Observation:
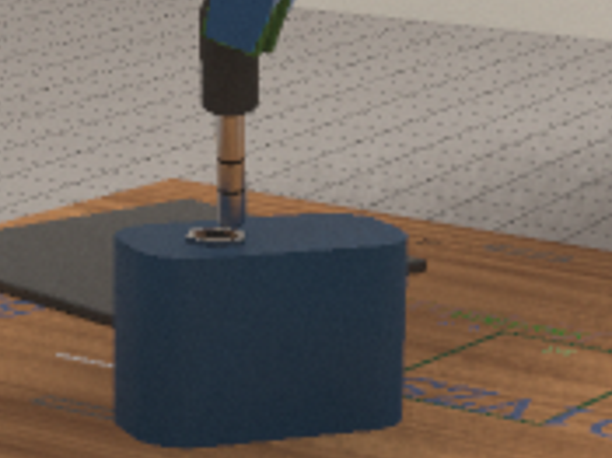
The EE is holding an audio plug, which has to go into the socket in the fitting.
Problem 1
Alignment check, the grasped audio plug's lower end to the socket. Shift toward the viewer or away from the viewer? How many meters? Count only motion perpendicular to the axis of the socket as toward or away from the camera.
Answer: Hard to tell from this view: somewhere between 0.0030 m toward and 0.0120 m away. I'd look again from closer, or from another side.
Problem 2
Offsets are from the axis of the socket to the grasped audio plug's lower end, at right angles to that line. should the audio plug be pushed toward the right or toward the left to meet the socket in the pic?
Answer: toward the left
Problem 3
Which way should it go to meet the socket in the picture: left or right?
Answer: Left
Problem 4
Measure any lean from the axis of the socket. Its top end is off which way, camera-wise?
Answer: Toward the camera.
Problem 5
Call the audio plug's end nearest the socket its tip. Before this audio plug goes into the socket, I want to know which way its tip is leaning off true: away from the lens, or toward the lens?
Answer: Away from the lens
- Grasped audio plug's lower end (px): [232, 224]
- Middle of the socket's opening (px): [216, 234]
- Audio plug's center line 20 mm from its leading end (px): [230, 144]
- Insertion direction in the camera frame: [-0.04, 0.96, 0.28]
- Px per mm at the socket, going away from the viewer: 1.0
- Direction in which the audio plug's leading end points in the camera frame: [-0.03, 0.84, 0.55]
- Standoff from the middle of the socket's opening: 0.0023 m
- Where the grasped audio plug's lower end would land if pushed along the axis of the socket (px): [231, 234]
